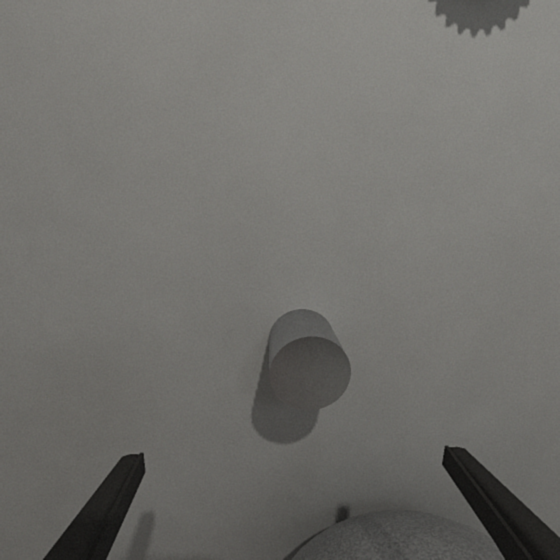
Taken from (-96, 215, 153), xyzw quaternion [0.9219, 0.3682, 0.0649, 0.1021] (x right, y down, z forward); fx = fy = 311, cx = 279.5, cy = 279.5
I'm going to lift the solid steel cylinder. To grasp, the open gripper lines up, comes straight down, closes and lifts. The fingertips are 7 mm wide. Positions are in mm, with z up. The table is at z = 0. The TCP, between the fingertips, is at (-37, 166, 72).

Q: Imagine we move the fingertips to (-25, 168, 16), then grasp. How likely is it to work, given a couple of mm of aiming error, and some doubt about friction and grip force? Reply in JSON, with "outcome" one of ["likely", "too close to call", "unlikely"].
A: {"outcome": "too close to call"}
